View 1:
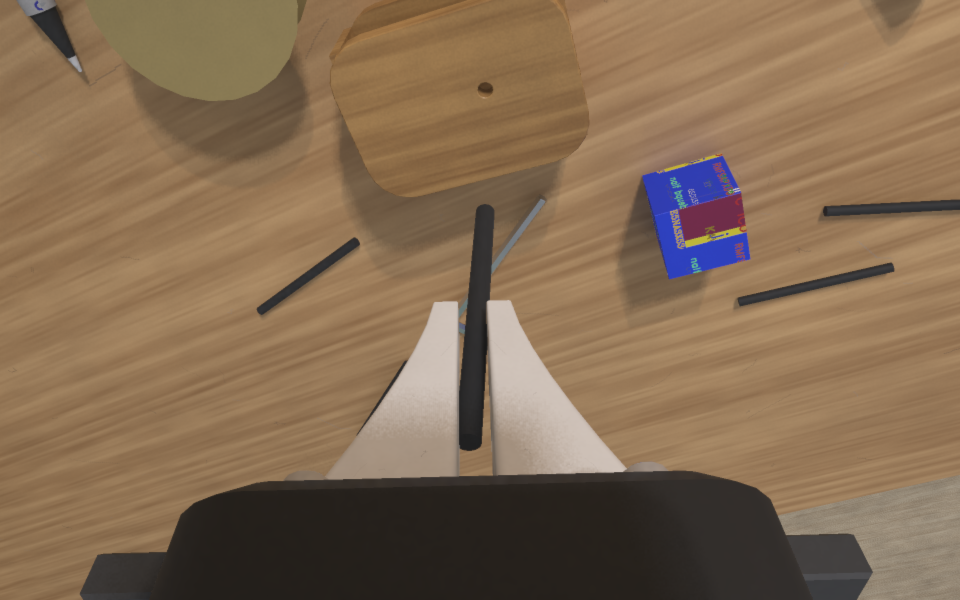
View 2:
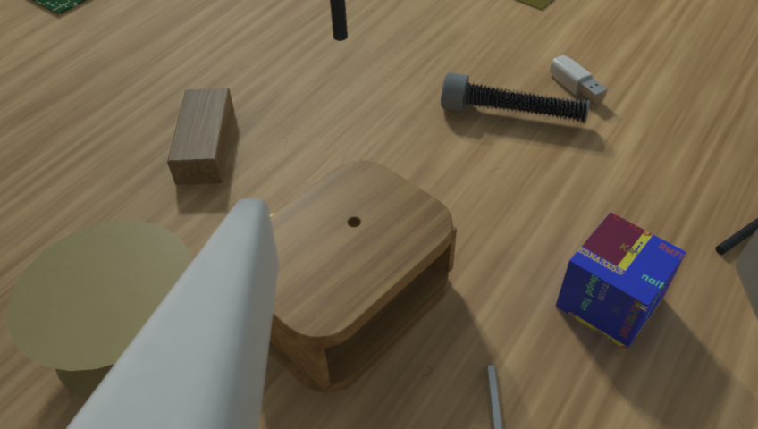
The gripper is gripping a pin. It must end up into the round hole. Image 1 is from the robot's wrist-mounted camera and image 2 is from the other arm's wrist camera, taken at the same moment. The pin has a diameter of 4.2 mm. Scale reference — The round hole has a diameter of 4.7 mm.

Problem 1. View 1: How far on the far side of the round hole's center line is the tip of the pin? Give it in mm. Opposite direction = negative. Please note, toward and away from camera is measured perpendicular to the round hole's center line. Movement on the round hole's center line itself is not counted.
-4
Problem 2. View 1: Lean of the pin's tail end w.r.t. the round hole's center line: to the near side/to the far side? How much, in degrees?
far side, 2 degrees
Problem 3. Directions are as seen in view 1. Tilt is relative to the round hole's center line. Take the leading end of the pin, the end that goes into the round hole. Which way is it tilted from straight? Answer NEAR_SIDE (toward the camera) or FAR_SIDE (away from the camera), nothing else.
NEAR_SIDE
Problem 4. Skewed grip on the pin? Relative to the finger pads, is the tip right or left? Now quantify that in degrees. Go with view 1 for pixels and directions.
right, 4 degrees
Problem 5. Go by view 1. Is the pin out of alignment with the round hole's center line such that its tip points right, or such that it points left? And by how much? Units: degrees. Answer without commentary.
right, 1 degree
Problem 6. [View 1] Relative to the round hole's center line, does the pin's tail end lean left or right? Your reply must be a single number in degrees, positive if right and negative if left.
-1
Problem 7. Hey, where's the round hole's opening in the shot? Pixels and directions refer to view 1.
[485, 90]
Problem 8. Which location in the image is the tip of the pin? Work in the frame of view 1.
[485, 212]
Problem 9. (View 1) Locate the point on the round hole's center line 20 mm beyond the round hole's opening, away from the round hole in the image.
[483, 118]
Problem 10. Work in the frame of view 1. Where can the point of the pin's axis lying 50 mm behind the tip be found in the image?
[473, 377]
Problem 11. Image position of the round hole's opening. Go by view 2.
[354, 221]
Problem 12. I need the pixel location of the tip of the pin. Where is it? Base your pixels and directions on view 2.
[340, 36]
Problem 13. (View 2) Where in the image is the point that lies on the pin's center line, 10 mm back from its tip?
[338, 6]
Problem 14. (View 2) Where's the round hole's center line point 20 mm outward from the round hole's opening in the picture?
[351, 184]
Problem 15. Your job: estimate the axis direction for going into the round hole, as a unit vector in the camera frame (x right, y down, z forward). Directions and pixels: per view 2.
[0.02, 0.66, 0.75]
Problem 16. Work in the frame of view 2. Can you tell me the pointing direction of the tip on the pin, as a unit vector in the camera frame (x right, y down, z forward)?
[0.02, 0.64, 0.77]
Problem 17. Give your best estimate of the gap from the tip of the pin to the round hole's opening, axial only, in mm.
77 mm
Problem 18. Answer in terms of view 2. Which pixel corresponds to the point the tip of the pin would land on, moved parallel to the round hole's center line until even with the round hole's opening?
[354, 213]
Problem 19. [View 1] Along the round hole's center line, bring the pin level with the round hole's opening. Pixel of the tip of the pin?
[491, 78]
